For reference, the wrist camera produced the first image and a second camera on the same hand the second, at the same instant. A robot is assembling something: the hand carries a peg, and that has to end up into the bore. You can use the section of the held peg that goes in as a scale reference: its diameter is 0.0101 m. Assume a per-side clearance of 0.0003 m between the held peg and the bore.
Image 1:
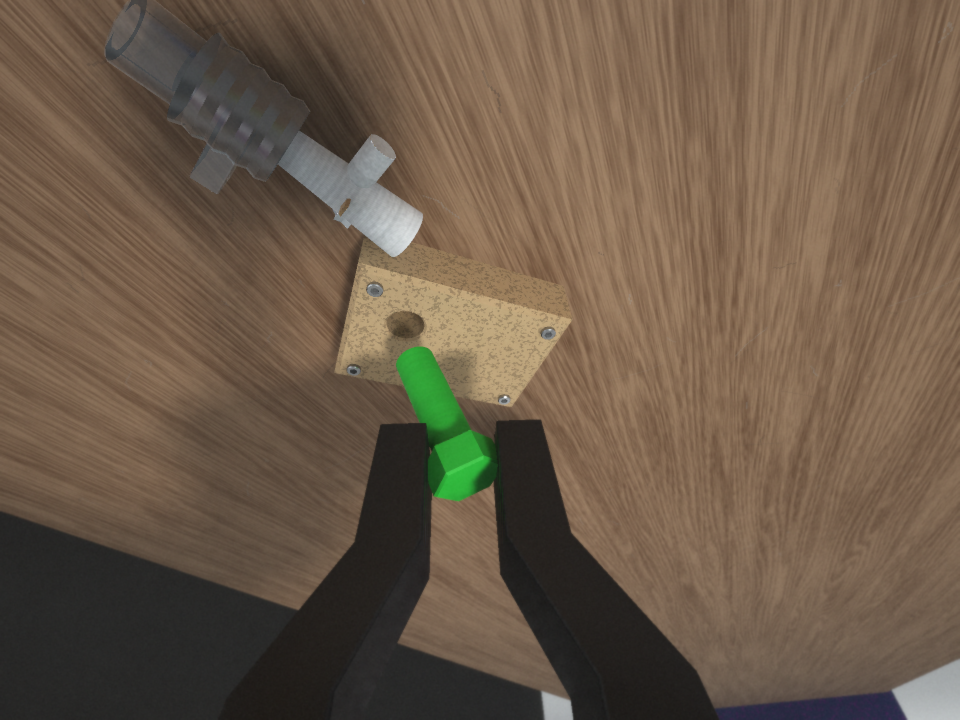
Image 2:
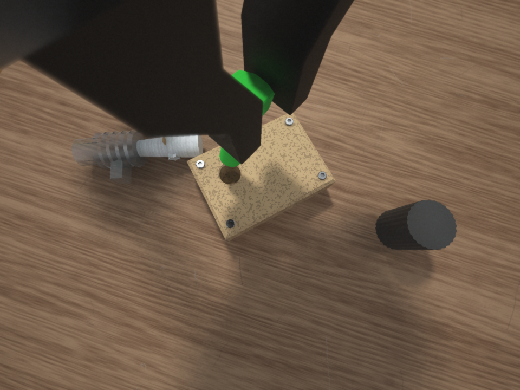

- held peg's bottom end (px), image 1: [414, 359]
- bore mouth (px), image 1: [405, 326]
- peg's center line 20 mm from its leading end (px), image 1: [440, 417]
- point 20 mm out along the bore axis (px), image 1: [400, 380]
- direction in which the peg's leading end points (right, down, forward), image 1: [-0.41, -0.67, 0.62]
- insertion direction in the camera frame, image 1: [-0.05, -0.73, 0.68]
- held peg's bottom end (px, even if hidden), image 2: [230, 158]
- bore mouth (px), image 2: [229, 173]
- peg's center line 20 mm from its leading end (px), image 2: [239, 126]
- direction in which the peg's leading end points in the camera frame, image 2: [-0.26, 0.47, 0.84]
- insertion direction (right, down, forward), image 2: [-0.02, 0.23, 0.97]
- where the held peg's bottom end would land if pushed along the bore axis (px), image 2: [233, 168]
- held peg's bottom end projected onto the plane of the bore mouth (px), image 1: [416, 324]
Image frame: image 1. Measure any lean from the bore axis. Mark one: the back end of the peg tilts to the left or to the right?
right
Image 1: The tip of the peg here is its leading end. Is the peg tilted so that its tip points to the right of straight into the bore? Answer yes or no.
no
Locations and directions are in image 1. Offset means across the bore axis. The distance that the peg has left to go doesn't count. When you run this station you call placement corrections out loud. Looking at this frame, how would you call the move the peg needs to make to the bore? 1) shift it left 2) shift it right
1
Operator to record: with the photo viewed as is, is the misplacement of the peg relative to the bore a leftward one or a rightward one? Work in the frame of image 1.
Rightward
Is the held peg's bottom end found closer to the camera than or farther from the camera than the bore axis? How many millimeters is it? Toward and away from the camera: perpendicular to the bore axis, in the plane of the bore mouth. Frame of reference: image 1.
1.3 mm closer
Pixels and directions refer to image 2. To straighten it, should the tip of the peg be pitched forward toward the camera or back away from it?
The tip should be pitched back away from the camera.
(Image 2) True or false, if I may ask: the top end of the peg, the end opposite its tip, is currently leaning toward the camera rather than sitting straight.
False
